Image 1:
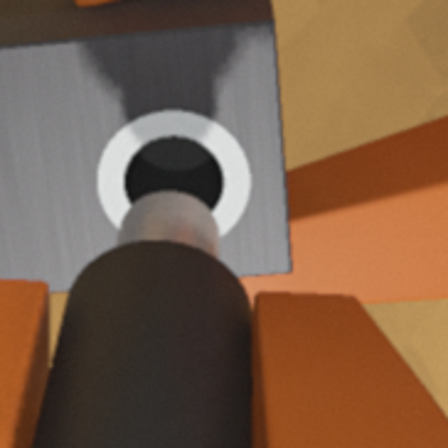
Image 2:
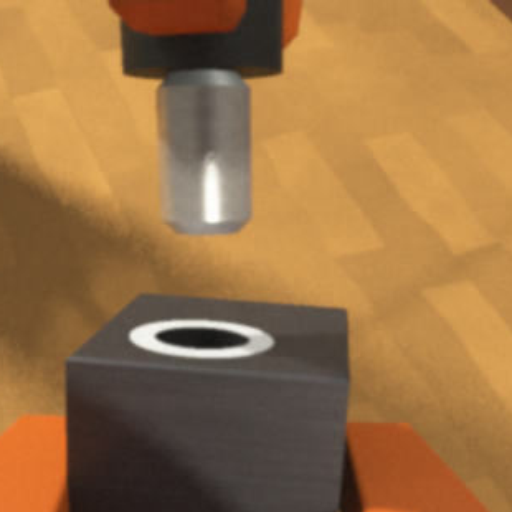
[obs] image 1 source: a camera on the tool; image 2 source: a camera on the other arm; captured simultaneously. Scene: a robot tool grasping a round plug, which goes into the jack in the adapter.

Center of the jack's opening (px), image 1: [173, 182]
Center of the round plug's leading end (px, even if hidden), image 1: [170, 229]
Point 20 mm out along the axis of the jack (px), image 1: [169, 283]
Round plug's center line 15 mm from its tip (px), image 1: [158, 328]
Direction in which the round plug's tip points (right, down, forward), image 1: [0.04, -0.53, 0.85]
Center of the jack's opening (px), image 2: [202, 338]
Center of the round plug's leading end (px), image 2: [207, 232]
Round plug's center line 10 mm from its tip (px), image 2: [204, 120]
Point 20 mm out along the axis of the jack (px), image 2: [210, 122]
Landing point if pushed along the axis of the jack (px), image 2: [202, 337]
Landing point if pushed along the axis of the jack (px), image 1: [172, 182]

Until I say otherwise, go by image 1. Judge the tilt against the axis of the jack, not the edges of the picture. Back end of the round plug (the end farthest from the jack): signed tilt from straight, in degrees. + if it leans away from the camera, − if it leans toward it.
4.6°

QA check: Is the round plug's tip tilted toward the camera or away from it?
The tip is tilted 4.6° toward the camera.

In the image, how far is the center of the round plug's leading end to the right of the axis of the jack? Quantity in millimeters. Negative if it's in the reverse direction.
-0.1

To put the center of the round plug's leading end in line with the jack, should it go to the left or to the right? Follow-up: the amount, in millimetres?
0.1 mm right

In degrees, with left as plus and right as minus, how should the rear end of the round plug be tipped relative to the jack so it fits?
-2.1°

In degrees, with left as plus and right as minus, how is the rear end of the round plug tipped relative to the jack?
+2.1°

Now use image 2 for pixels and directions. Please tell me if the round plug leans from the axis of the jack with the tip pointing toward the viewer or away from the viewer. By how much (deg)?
3.4° toward
